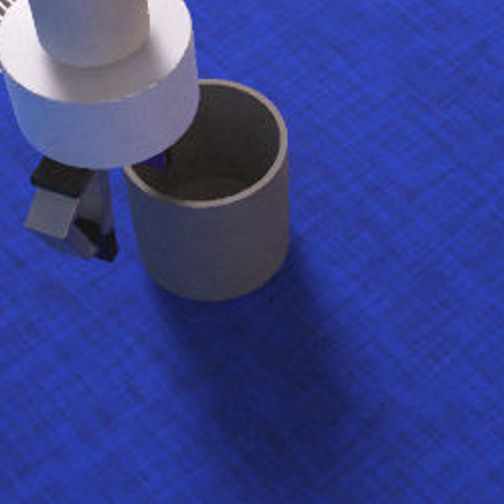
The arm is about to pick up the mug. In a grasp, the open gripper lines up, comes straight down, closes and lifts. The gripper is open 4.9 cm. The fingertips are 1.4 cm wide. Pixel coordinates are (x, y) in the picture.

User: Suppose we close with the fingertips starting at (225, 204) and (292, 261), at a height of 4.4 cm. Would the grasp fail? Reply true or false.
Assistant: false
